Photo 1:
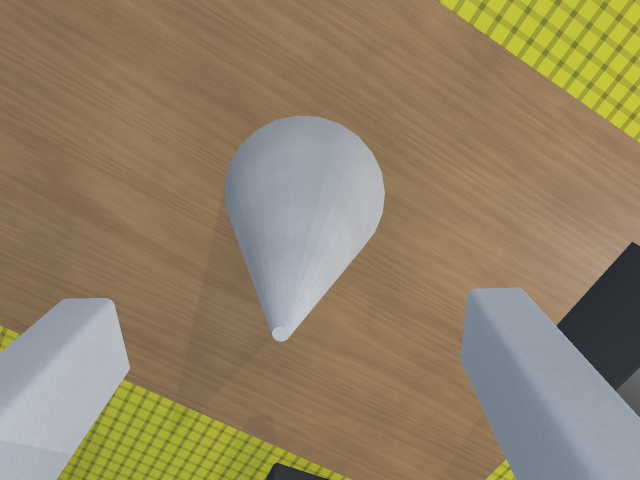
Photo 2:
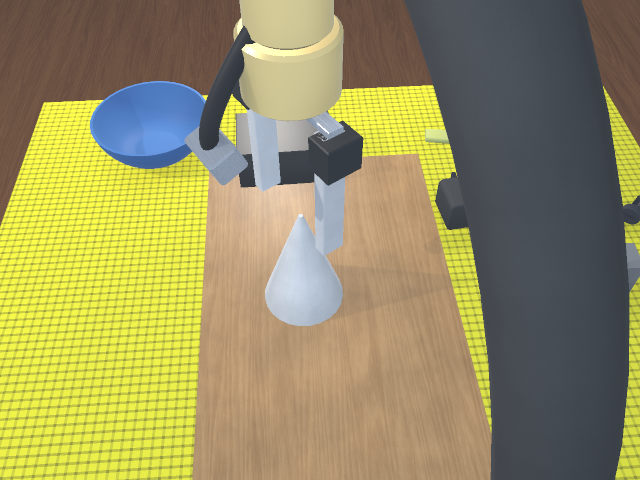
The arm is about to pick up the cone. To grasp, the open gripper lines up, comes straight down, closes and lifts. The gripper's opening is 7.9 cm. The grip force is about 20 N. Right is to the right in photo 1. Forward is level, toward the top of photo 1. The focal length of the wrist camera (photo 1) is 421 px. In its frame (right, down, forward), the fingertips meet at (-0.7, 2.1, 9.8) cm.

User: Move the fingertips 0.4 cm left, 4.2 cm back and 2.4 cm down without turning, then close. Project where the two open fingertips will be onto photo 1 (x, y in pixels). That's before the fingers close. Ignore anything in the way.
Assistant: (167, 401) and (412, 397)

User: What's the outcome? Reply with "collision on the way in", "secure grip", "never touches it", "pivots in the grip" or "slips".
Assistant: never touches it
